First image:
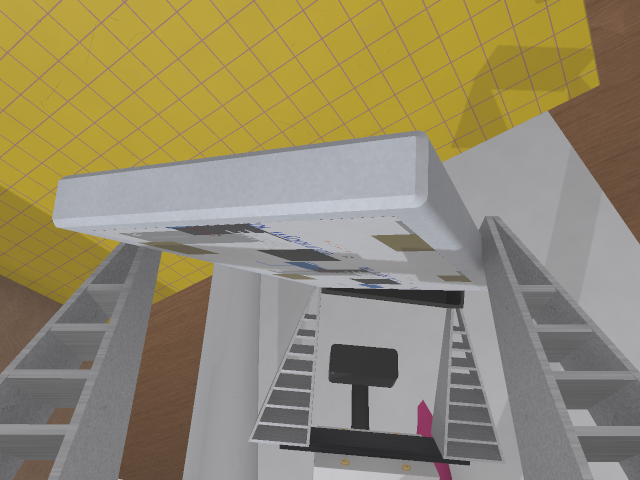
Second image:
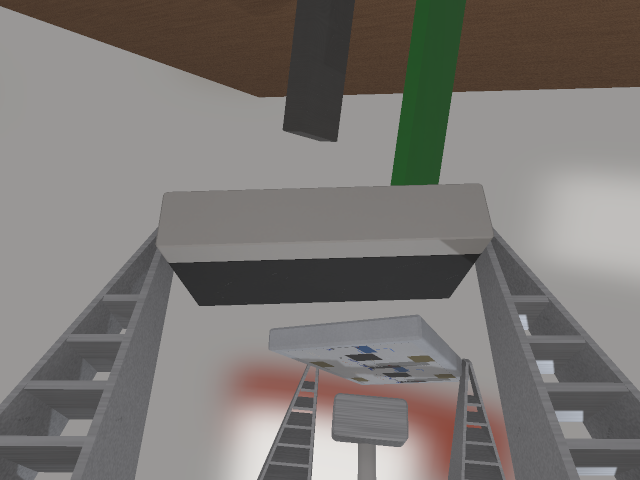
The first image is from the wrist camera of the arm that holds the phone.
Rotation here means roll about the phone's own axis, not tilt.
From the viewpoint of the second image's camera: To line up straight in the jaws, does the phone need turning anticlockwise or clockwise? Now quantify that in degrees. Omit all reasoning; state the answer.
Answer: clockwise, 3.6°
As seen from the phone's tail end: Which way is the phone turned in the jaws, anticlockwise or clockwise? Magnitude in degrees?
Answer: clockwise, 3.6°
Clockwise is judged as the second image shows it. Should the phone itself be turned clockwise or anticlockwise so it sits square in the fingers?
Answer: clockwise
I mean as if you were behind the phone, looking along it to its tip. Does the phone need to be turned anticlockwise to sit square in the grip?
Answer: yes
